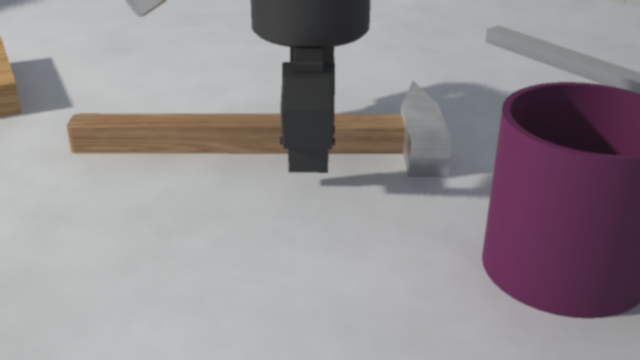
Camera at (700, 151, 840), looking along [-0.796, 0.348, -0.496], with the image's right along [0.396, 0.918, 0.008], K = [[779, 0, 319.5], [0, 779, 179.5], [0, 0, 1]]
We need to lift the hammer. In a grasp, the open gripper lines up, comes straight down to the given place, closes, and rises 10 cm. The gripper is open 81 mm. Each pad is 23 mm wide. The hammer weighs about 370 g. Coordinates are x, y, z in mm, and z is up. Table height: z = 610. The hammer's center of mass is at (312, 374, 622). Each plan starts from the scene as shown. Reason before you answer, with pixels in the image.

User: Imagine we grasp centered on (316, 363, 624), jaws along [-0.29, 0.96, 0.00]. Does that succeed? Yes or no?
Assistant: Open fingertips: (335, 154) and (428, 117)
Their height above the table: 14 mm
Way in: a finger hits the hammer at (417, 97).
Answer: No

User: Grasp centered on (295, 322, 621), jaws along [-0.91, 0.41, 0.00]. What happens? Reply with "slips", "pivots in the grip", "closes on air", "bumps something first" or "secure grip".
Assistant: Open fingertips: (308, 166) and (311, 108)
Their height above the table: 11 mm
Way in: clear.
The fingers overlap it by 7 mm from their tips.
Width at the pads: 23 mm
Once gripped, the pads press on it head-on.
Weight: about 370 g
Center of mass: (397, 132), 56 mm horizontally from the middle of where it's gripped
The pads can hold that.
Answer: secure grip

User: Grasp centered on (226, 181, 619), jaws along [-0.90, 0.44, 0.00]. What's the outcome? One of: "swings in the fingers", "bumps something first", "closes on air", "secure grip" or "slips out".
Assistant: Open fingertips: (42, 162) and (84, 106)
Their height above the table: 9 mm
Way in: clear.
The fingers overlap it by 9 mm from their tips.
Width at the pads: 21 mm
Once gripped, the pads press on it head-on.
Weight: about 370 g
Center of mass: (397, 132), 205 mm horizontally from the middle of where it's gripped
That's more twist than the pads can resist.
Answer: swings in the fingers

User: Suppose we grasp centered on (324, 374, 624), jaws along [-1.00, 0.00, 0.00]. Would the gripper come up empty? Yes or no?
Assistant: Open fingertips: (376, 111) and (440, 165)
Their height above the table: 14 mm
Way in: clear.
The fingers overlap it by 10 mm from their tips.
Width at the pads: 64 mm
Once gripped, the pads press on it about 20° from head-on.
Weight: about 370 g
Center of mass: (397, 132), 14 mm horizontally from the middle of where it's gripped
The pads can hold that.
Answer: No

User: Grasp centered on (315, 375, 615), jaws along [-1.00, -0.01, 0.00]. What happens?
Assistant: Open fingertips: (370, 117) and (432, 170)
Their height above the table: 5 mm
Way in: a finger hits the hammer at (440, 142).
Answer: A finger hits the hammer on the way in.

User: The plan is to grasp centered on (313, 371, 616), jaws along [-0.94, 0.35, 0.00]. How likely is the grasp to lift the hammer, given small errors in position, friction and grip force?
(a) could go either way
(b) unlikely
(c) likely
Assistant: Open fingertips: (385, 114) and (401, 172)
Their height above the table: 6 mm
Way in: clear.
The fingers overlap it by 18 mm from their tips.
Width at the pads: 66 mm
Once gripped, the pads press on it about 5° from head-on.
Weight: about 370 g
Center of mass: (397, 132), 4 mm horizontally from the middle of where it's gripped
The pads can hold that.
Answer: c

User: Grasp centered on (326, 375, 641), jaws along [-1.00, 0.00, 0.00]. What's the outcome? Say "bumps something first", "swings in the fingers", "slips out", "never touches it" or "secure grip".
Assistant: Open fingertips: (380, 88) and (446, 140)
Their height above the table: 31 mm
Way in: clear.
Between the pads: nothing. They close 7 mm short of it.
Answer: never touches it

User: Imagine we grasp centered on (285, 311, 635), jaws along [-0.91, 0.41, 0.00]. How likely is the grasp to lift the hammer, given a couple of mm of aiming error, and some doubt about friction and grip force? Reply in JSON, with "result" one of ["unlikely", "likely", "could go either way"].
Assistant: Open fingertips: (284, 140) and (291, 86)
Their height above the table: 25 mm
Way in: clear.
Between the pads: nothing. They close 8 mm short of it.
Answer: {"result": "unlikely"}
